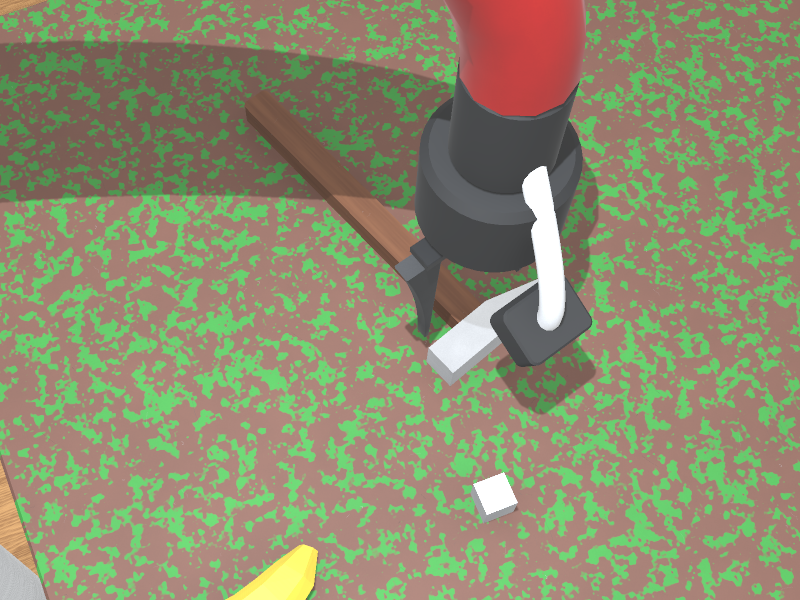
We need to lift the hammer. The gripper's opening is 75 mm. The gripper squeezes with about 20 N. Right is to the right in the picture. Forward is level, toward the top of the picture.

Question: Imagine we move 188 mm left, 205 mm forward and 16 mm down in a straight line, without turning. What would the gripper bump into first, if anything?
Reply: Nothing
